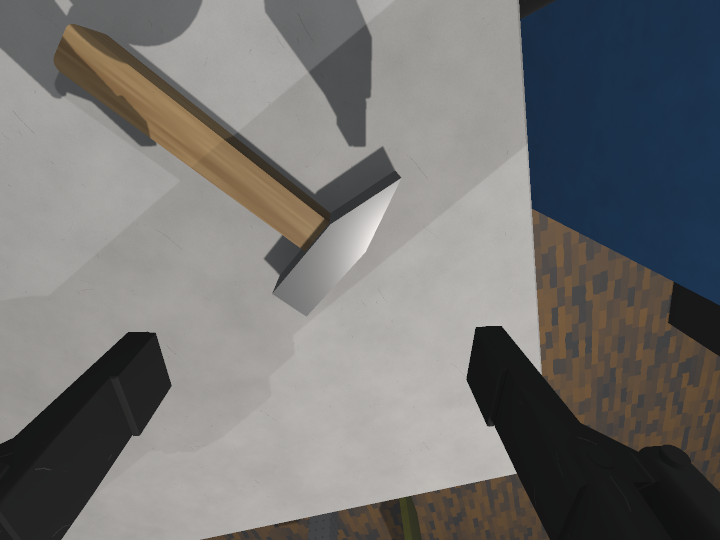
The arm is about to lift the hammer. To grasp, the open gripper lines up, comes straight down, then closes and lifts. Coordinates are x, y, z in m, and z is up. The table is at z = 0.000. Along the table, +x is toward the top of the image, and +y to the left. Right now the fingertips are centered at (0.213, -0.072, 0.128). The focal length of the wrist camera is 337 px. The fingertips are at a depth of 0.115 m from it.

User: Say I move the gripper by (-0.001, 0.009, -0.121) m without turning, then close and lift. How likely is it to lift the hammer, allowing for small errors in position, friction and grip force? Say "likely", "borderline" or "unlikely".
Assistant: borderline

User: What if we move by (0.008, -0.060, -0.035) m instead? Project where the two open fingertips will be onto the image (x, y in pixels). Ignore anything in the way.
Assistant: (343, 285) and (580, 283)

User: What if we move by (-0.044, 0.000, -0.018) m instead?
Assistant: (209, 413) and (443, 407)

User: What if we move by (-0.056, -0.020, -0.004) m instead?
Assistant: (251, 458) and (496, 451)

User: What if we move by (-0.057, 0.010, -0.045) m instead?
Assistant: (213, 389) and (409, 385)
